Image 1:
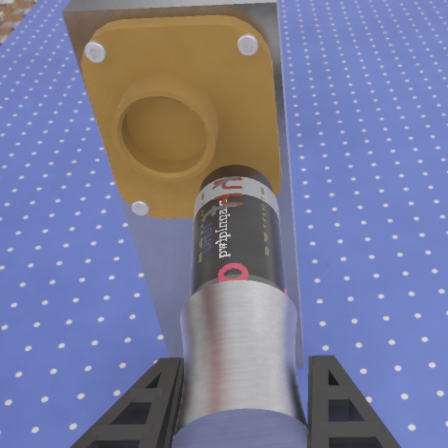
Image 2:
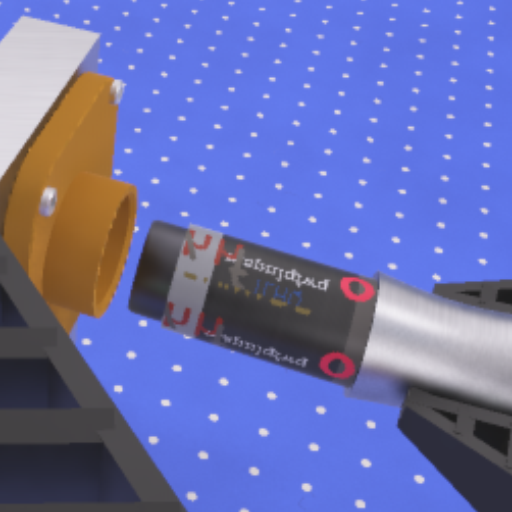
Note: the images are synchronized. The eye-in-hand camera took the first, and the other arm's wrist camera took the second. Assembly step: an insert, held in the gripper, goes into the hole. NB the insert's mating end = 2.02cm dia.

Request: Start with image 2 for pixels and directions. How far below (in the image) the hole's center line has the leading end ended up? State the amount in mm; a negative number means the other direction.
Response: 1.1
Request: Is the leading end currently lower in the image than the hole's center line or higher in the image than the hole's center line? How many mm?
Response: 1.1 mm lower
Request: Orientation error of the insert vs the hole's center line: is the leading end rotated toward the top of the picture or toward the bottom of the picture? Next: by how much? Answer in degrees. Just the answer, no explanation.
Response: 1° up
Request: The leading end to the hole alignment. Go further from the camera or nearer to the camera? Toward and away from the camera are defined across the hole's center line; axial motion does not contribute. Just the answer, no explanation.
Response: nearer
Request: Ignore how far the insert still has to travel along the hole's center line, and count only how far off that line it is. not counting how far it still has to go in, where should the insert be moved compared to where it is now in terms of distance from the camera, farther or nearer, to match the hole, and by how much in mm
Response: nearer, 23.7 mm
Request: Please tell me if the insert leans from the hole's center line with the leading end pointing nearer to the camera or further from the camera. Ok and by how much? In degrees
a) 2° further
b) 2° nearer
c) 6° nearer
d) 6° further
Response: c
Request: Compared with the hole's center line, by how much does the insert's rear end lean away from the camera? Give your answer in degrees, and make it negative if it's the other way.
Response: 6
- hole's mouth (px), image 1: (164, 139)
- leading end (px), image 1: (236, 193)
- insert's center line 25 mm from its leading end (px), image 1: (237, 255)
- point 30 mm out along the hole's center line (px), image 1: (143, 206)
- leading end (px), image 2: (141, 264)
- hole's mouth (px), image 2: (116, 251)
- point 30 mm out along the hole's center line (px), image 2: (272, 297)
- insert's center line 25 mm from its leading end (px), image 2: (258, 301)
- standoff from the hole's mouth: 1.2 mm
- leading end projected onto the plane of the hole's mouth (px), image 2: (135, 262)
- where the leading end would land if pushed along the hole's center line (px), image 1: (236, 190)
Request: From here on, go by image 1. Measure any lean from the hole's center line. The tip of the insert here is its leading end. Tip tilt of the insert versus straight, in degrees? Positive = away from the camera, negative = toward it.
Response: -3°
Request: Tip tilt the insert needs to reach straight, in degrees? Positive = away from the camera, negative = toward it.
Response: +3°
